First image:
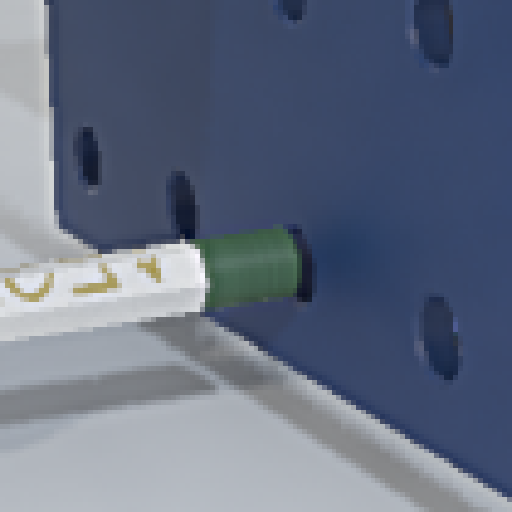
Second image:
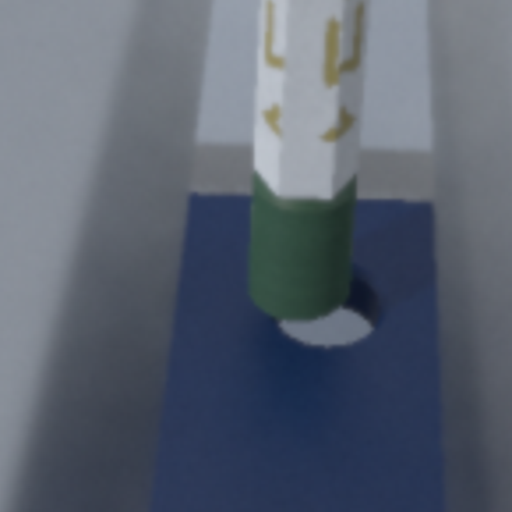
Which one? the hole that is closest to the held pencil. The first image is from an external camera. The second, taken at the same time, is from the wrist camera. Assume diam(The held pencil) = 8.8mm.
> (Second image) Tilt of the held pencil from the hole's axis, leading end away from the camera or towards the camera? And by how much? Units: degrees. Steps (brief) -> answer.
If it were straight, the held pencil would be seen about 49° from end-on
It's seen about 49° from end-on
Its back end leans 49 - 49 = 0°
Final answer: 0 degrees
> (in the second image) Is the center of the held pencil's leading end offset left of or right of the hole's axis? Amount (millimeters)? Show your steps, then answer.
Leading end at (298, 294), hole at (327, 300)
Gap along the axis ≈ 1.8 mm
Pushed straight in, it lands at (297, 311)
Its miss has a component of 29.0 px left
Scale that way ≈ 11.51 px/mm
Offset = 29.0 / 11.51 = 2.5 mm
Final answer: 2.5 mm left
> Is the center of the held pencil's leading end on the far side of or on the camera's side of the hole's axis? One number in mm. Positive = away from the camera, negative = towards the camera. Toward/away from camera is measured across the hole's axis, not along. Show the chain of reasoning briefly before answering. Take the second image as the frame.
The second image: leading end at (298, 294), hole at (327, 300)
The first image: leading end at (290, 261), hole at (295, 266)
Let g be the gap along the axis, d the offset away from the second image's camera, and s the offset to the right in the second image
s ≈ -2.5 mm
In the second image it looks 0.4 mm out along the axis: 0.75 g + 0.66 d + 0.01 s = 0.4
In the first image it looks -0.7 mm across the axis (down is positive): 0.96 d - 0.29 s = -0.7
Solving: g = 1.9 mm, d = -1.5 mm
Final answer: -1.5
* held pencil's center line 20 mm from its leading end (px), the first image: (140, 284)
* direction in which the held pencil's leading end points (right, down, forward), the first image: [0.95, -0.11, 0.30]
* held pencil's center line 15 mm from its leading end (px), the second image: (306, 148)
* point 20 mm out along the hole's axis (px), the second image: (336, 108)
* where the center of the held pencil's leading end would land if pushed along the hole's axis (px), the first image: (304, 259)
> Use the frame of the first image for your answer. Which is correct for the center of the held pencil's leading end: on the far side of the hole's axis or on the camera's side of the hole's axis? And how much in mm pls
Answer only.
2.8 mm to the camera's side
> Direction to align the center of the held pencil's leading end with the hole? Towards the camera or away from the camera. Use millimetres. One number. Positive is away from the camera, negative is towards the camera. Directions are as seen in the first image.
2.8
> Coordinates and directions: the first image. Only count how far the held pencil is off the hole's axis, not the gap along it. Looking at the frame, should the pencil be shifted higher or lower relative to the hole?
Lower
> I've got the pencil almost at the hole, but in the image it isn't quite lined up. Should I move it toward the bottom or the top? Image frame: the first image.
bottom
